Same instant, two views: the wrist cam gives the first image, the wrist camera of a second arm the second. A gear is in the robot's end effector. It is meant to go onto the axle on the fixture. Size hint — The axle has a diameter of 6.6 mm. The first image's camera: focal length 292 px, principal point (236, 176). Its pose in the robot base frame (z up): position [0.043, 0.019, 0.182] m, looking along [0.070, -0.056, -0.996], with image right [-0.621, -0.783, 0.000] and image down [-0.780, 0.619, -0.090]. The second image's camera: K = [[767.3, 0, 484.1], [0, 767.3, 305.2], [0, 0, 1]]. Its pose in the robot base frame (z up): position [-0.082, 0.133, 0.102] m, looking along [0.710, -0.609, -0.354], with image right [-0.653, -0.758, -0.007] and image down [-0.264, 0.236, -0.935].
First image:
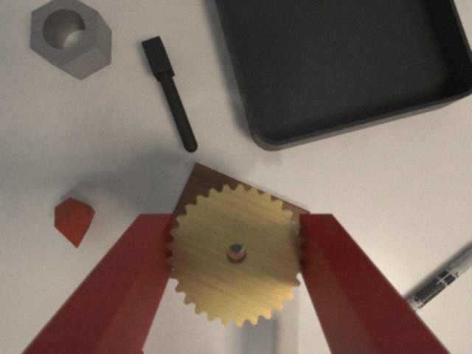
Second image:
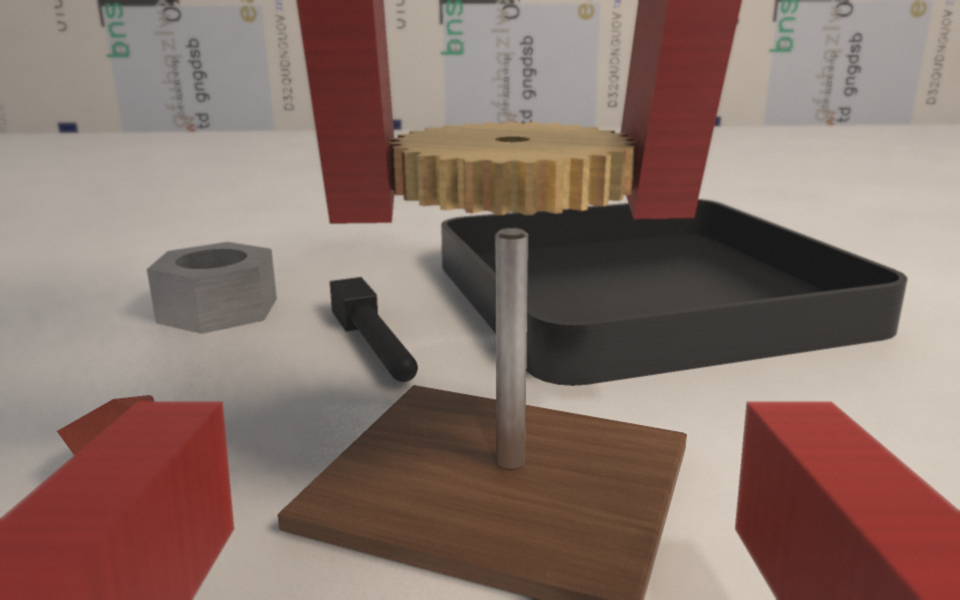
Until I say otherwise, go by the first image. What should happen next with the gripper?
It's lined up and straight, so guide it straight on.
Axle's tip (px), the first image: (236, 246)
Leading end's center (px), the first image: (236, 249)
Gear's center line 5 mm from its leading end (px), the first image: (236, 252)
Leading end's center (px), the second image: (512, 184)
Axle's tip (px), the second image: (511, 231)
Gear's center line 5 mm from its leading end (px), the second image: (512, 159)
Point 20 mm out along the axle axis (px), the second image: (512, 132)
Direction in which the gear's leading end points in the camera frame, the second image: [0.01, 0.93, 0.37]
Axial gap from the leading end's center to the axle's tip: 9.7 mm
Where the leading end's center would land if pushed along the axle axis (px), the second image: (511, 231)
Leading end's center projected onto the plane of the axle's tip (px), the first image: (236, 245)
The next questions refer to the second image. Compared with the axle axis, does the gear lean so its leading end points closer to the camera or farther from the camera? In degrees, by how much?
Farther, 1°
